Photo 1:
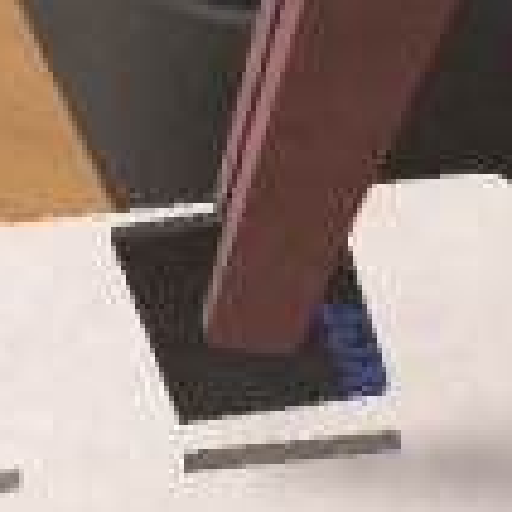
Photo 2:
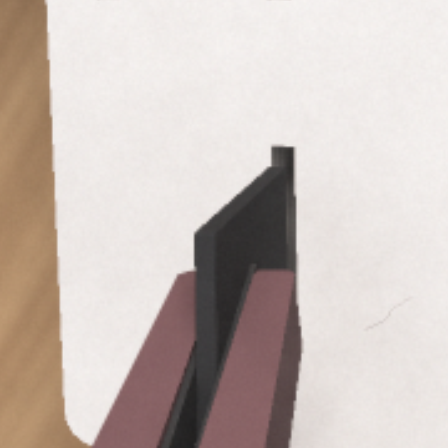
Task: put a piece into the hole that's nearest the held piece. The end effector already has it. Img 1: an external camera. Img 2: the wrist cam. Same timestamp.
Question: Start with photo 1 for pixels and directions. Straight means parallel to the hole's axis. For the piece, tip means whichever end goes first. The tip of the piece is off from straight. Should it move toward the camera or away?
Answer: away
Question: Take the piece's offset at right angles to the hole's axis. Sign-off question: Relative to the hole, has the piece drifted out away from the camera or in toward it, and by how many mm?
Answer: Out away from the camera, 1.1 mm
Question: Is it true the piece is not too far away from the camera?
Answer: No
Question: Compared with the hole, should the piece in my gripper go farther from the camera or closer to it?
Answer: It should go closer to the camera.
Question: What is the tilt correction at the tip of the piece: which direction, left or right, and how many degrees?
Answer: Left, 3.8°
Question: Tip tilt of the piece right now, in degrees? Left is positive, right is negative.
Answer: -3.8°
